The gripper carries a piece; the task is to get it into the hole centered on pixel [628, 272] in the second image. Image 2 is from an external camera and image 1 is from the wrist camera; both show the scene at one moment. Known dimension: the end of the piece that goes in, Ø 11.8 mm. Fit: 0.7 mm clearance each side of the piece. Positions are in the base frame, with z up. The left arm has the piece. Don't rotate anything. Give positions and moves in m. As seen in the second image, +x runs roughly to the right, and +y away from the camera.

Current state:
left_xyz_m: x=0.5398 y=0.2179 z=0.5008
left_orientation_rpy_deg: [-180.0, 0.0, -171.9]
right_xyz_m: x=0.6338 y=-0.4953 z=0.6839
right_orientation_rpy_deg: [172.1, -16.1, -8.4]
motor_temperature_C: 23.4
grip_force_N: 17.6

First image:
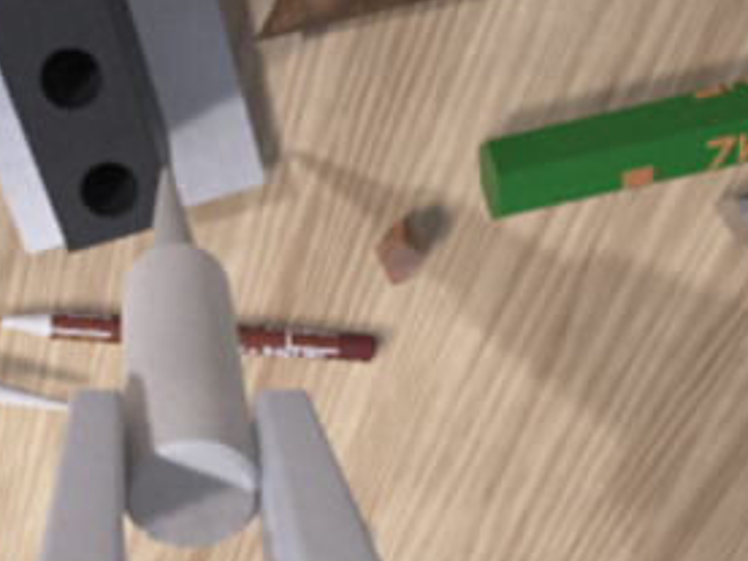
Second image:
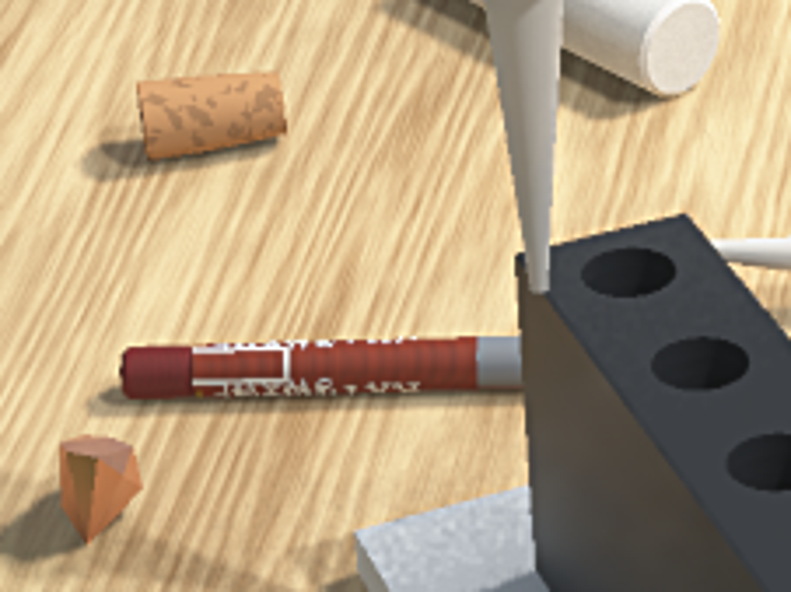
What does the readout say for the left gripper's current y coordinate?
0.2179
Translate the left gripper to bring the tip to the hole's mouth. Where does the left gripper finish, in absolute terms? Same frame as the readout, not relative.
x=0.5514 y=0.2240 z=0.4996
